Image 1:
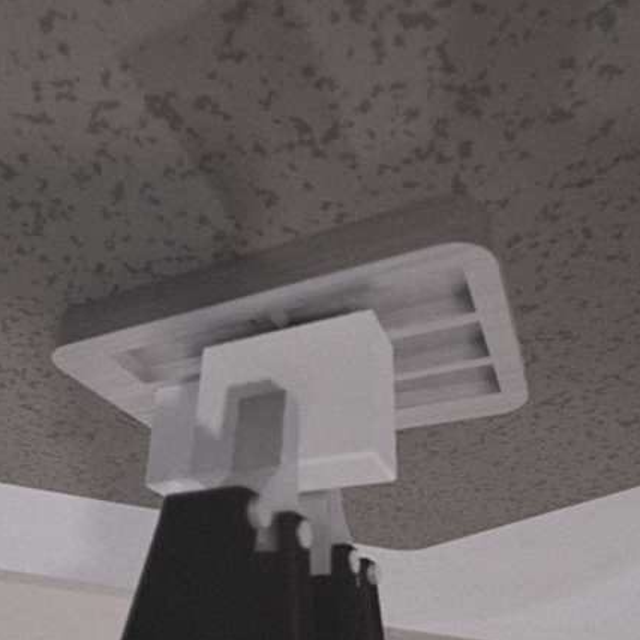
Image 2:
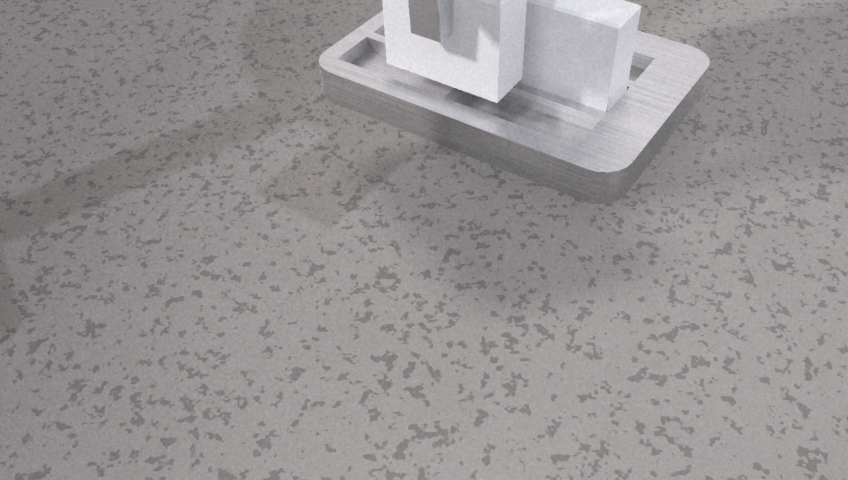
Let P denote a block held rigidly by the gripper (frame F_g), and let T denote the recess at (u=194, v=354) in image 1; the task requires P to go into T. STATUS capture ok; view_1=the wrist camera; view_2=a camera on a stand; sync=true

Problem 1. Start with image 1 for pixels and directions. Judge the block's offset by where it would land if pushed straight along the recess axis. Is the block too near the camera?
Yes
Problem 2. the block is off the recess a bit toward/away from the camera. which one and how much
toward, 11 mm
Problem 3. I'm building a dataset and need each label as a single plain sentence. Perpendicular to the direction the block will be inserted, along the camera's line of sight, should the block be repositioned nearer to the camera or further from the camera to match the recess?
It should be repositioned further from the camera.
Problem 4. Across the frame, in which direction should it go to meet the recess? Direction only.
left
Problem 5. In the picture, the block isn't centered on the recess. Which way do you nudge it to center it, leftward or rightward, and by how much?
Leftward, 22 mm
